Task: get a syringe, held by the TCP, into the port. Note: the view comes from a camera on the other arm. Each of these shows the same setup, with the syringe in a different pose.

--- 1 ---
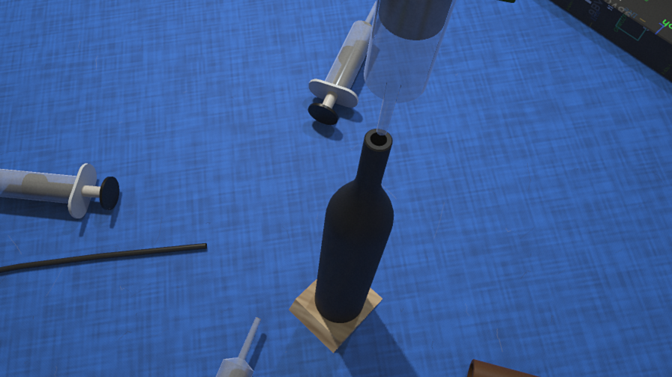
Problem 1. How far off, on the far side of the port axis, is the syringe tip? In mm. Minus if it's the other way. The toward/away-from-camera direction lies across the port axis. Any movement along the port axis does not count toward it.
-1.8

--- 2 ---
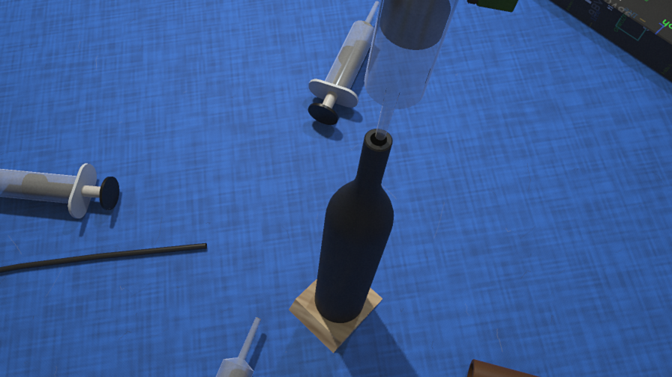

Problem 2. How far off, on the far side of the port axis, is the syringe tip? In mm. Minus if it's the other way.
0.3

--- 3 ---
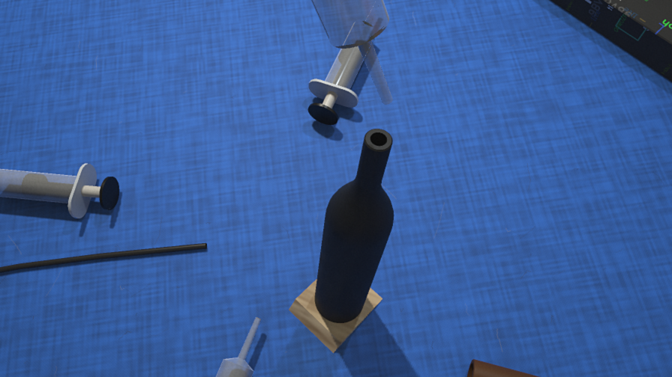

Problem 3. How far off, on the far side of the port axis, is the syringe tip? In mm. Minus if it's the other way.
3.3

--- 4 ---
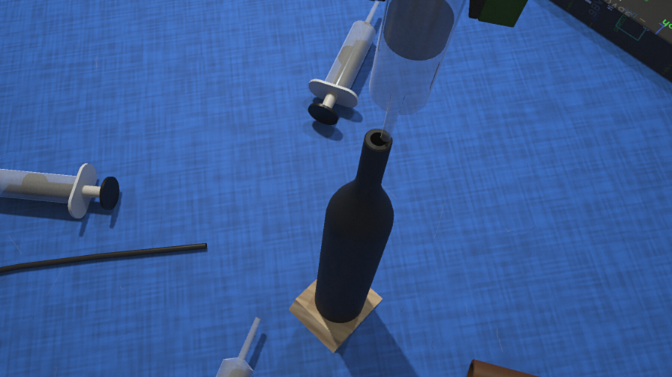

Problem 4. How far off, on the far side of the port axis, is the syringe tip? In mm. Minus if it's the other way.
1.0
